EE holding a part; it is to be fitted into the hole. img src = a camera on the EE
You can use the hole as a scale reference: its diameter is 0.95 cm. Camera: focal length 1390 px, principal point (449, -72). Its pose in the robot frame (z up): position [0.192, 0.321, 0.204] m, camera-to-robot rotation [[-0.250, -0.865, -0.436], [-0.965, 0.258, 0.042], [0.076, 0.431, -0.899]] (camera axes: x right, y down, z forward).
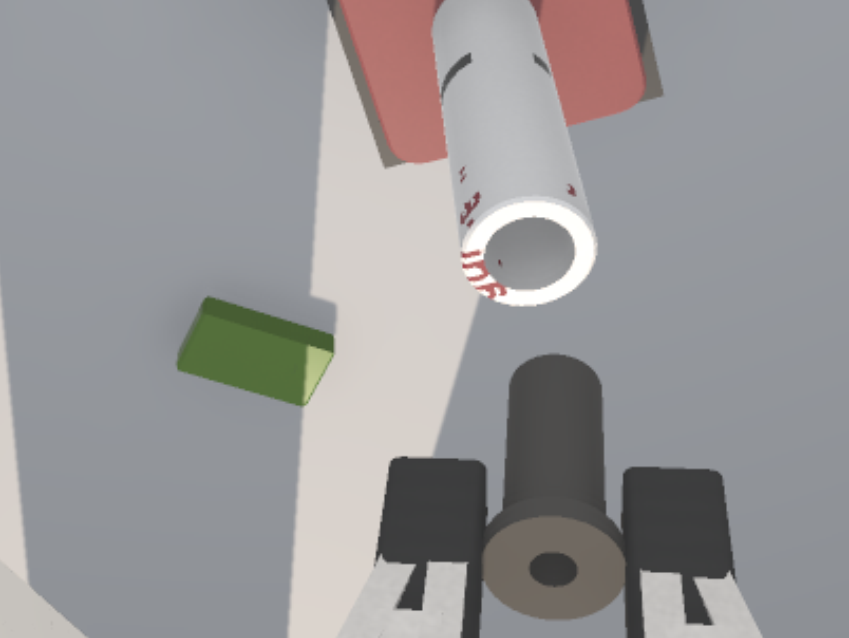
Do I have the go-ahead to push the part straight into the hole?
Not yet. Swing the part's rear end 8.5 degrees right and 2.2 degrees farther from the camera, pivoting on its tip. Shift the part 4.1 mm closer to the camera. Then push it straight in.
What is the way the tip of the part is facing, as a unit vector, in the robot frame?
[-0.05, -0.14, -0.99]
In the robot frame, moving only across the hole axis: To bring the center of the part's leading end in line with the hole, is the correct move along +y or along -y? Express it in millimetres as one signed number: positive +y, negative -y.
-0.4
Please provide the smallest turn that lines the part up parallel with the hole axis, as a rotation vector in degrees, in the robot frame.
[8, -3, 0]
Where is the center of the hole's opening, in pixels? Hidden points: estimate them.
(529, 254)
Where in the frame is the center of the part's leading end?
(555, 390)
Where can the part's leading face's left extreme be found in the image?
(509, 394)
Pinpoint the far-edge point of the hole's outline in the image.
(536, 289)
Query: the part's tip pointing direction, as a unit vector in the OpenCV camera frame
[0.08, -0.42, 0.90]
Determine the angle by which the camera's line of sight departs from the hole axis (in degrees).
39.5 degrees
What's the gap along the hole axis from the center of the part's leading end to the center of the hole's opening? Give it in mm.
14.9 mm
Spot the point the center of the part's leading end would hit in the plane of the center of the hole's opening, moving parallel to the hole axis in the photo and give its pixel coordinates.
(534, 285)
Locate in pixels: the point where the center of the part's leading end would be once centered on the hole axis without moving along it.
(550, 357)
